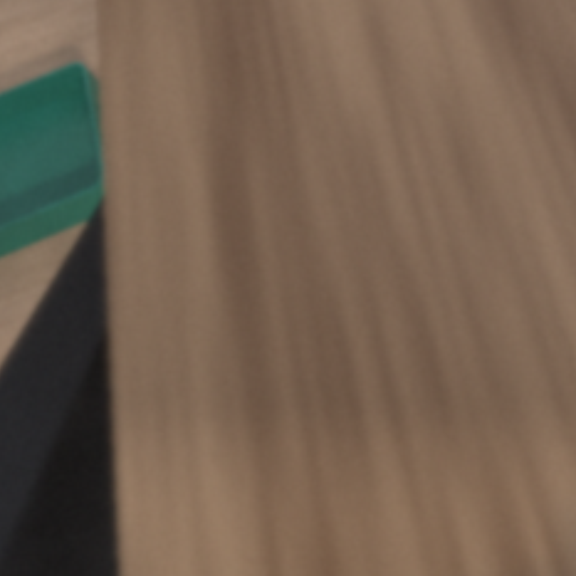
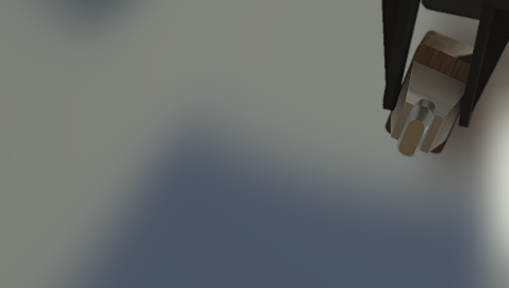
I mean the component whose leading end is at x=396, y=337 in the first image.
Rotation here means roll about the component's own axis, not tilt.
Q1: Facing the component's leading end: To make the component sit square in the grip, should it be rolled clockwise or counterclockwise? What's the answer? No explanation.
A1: counterclockwise

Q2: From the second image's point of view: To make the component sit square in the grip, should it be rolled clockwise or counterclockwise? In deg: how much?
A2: counterclockwise, 13.7°

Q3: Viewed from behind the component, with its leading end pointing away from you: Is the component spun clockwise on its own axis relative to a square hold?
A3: no

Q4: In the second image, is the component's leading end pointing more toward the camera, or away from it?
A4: toward
